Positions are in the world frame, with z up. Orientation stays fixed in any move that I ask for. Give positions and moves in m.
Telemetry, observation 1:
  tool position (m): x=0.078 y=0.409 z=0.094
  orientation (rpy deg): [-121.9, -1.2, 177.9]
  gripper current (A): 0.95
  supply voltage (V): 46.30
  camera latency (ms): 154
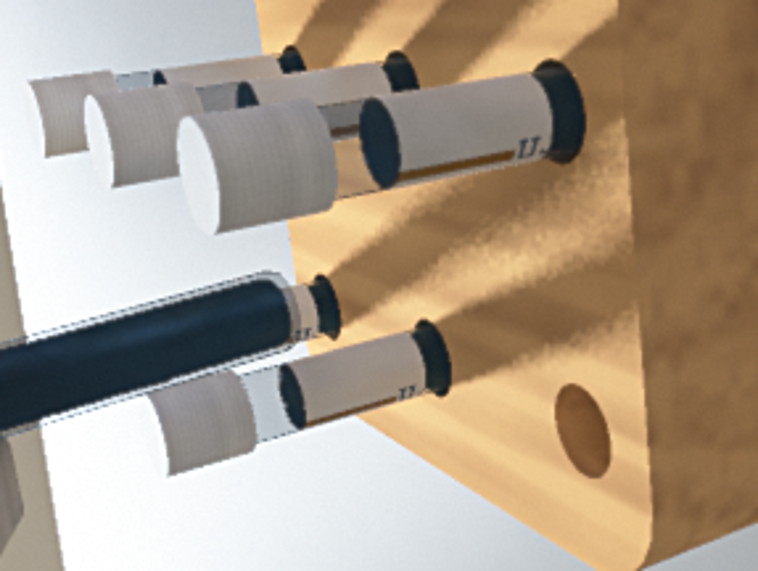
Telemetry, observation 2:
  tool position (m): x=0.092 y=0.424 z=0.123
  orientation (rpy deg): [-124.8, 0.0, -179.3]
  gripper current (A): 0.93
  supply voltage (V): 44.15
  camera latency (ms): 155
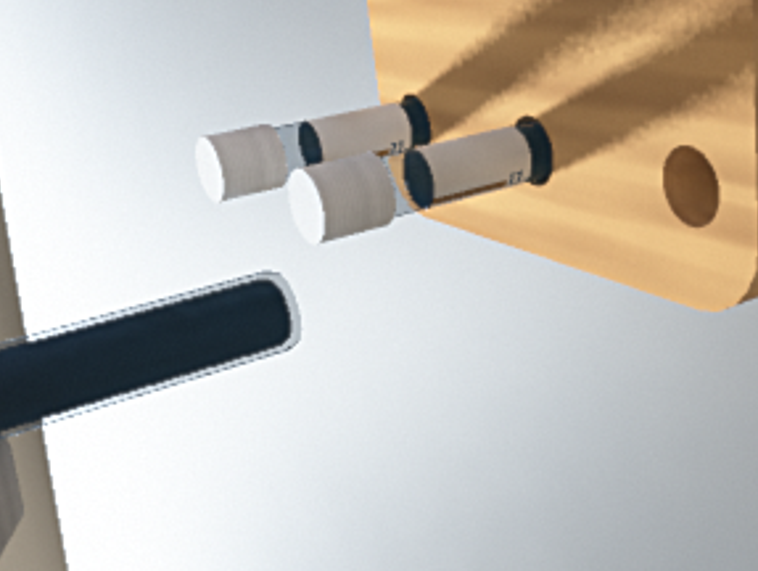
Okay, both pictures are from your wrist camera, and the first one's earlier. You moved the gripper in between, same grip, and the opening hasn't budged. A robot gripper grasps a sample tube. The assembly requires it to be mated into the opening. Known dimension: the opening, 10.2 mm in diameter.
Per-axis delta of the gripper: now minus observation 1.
x=0.014 y=0.015 z=0.029

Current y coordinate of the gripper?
0.424

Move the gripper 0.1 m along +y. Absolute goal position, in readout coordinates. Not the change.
x=0.092 y=0.524 z=0.123
